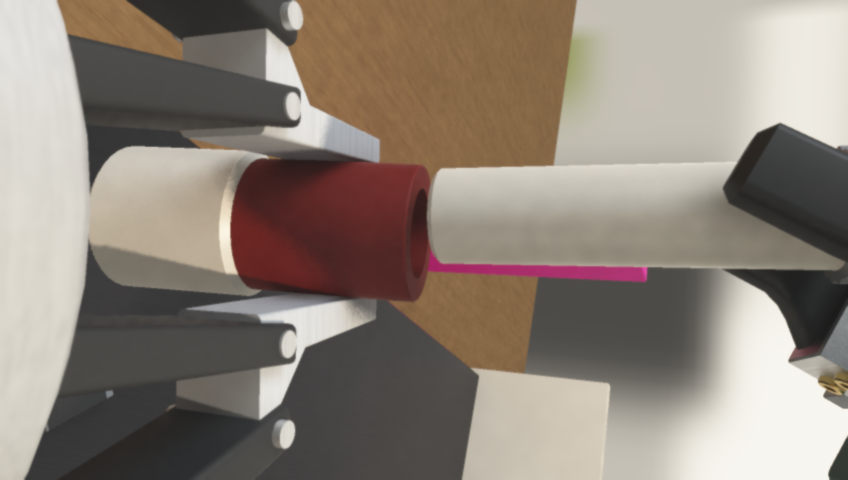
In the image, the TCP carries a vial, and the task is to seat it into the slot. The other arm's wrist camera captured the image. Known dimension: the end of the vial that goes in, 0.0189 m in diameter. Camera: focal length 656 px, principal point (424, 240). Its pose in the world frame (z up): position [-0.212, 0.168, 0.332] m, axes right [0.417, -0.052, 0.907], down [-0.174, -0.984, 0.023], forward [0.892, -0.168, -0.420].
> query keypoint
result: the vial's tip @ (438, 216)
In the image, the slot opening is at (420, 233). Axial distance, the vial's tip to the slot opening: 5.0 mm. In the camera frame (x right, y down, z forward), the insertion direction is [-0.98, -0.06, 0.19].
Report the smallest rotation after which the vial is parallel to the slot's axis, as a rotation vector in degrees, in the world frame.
[4, 4, -1]
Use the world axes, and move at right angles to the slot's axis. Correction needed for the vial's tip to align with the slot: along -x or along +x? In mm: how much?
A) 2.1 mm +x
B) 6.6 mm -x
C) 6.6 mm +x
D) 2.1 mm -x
C
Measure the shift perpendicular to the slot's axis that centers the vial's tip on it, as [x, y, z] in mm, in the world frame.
[6.6, -5.0, -2.0]
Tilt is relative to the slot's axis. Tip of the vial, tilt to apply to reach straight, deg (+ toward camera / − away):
4.5°
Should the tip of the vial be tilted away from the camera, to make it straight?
No
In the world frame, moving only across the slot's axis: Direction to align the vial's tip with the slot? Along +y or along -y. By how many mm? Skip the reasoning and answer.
-y, 5.0 mm
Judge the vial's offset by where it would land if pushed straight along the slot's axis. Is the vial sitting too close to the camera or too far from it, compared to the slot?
Too close
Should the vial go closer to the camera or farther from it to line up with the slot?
Farther
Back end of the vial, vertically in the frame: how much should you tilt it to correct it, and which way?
3.1°, down
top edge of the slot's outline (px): (422, 188)
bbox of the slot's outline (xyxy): [410, 188, 428, 279]
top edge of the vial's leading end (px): (438, 173)
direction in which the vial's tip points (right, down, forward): [-0.96, -0.01, 0.27]
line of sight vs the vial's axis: 75.7°
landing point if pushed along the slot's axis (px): (414, 214)
